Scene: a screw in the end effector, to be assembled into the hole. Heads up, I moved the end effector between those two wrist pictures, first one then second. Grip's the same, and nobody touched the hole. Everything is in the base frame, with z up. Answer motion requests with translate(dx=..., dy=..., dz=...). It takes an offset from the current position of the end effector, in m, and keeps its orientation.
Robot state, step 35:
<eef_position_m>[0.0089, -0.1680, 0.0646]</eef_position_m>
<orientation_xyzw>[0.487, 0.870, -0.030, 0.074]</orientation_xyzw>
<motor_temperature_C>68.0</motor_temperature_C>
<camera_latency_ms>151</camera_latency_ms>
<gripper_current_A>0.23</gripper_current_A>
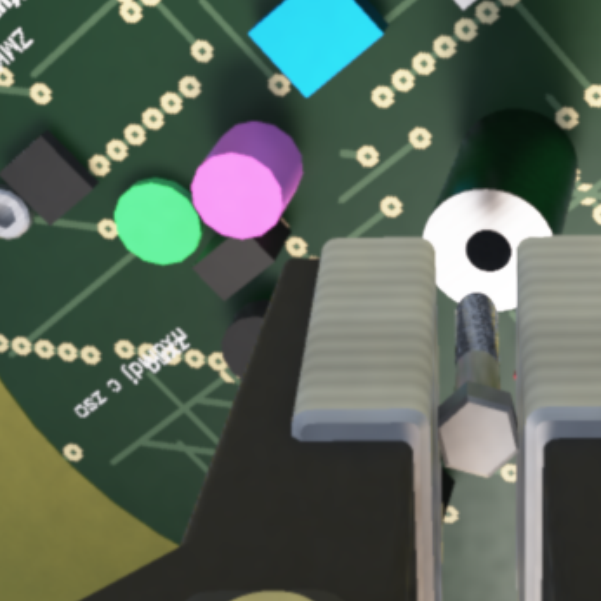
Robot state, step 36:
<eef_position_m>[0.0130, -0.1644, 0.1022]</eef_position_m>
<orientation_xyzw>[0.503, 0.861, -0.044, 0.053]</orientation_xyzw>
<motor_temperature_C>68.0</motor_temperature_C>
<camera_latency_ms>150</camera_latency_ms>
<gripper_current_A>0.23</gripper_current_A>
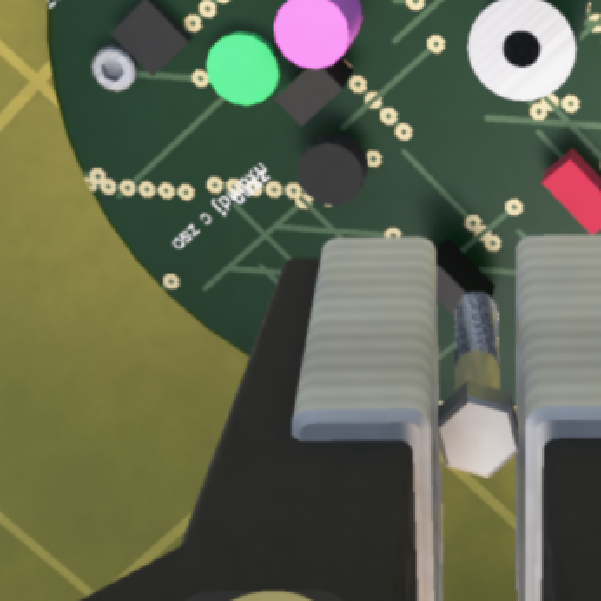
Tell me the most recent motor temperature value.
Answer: 68.0 C

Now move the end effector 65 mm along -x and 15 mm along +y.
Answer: translate(dx=-0.0650, dy=0.0150, dz=0.0000)

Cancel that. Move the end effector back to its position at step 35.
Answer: translate(dx=-0.0041, dy=-0.0036, dz=-0.0376)
